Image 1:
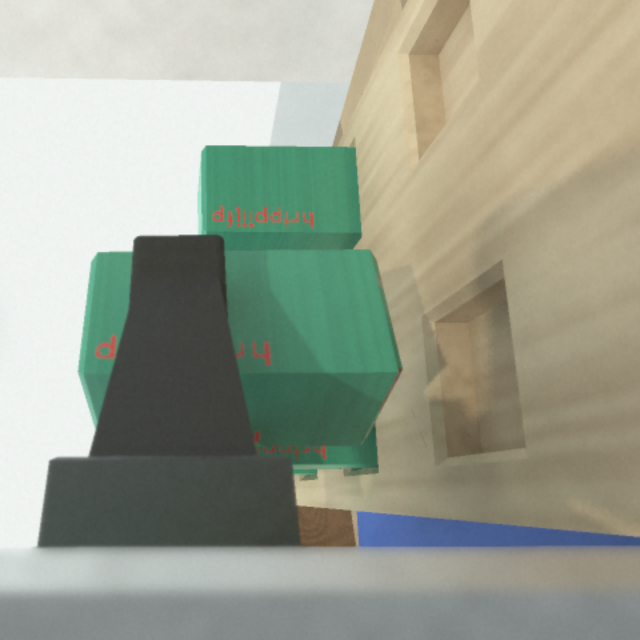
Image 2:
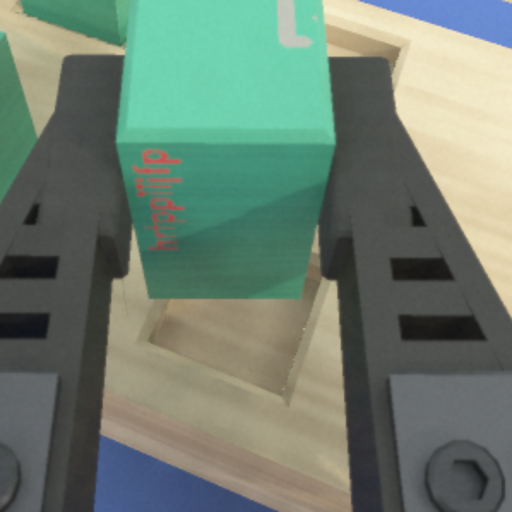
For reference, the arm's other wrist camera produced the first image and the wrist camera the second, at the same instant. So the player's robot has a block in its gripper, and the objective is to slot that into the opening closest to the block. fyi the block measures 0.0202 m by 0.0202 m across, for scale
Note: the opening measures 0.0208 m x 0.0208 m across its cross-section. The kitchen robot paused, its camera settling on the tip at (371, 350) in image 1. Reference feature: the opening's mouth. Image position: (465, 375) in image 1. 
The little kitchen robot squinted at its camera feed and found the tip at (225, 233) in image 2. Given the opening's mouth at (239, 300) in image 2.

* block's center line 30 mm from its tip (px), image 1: (162, 352)
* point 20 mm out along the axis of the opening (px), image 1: (317, 374)
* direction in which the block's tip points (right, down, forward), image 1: [1.00, -0.01, -0.01]
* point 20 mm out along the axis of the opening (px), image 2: (248, 243)
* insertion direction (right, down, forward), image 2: [-0.05, 0.55, 0.84]
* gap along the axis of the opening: 11 mm
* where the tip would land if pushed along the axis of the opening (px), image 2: (222, 264)
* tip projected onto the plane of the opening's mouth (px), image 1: (446, 351)
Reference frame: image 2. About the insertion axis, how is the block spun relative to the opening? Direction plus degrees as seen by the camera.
CCW 21°
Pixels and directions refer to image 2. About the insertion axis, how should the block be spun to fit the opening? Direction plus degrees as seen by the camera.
CW 21°
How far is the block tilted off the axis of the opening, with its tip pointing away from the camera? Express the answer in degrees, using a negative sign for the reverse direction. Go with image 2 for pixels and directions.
0
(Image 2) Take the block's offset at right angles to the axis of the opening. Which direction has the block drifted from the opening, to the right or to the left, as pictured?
It has drifted to the left.
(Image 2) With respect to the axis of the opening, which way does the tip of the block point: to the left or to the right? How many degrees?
right, 2 degrees
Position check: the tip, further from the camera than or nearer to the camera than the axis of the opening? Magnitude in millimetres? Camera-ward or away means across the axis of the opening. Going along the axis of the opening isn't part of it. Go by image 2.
further, 5 mm
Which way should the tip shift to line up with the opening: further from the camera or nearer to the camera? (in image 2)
nearer
